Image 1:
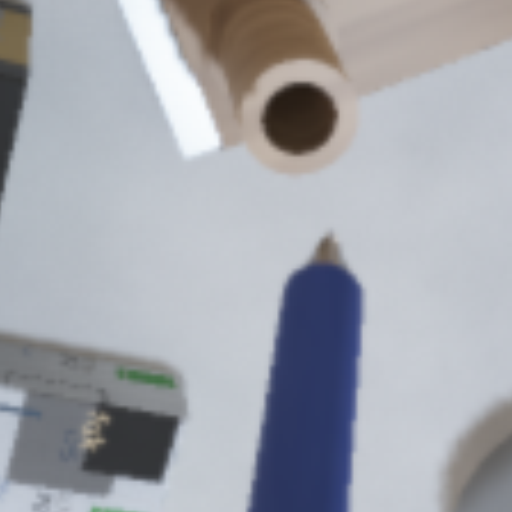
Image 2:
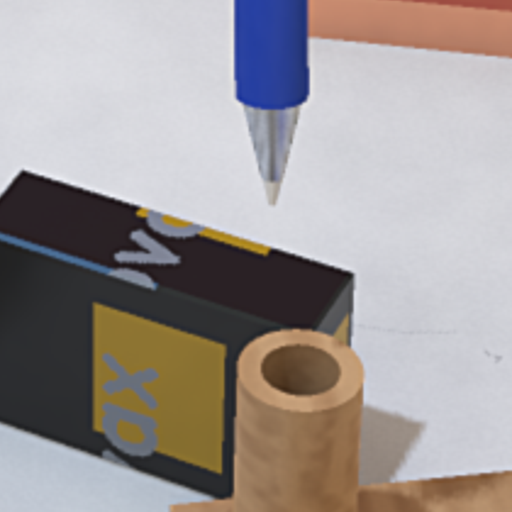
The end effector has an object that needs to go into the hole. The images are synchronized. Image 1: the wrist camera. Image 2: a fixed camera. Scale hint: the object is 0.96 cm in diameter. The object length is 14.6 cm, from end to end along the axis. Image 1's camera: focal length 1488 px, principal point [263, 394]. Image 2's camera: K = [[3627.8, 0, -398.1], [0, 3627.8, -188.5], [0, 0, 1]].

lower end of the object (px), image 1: [330, 233]
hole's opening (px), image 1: [299, 118]
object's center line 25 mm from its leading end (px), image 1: [318, 340]
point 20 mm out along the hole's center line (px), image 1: [320, 174]
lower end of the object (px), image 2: [272, 204]
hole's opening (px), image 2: [300, 370]
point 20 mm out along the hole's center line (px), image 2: [305, 254]
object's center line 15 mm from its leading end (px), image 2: [271, 100]
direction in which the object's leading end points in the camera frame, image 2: [0.07, 0.94, 0.33]
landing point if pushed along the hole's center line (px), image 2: [266, 366]
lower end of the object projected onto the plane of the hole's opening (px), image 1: [300, 149]

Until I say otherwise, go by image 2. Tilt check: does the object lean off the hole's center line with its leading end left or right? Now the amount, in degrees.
2° right

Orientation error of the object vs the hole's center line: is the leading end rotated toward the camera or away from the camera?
toward
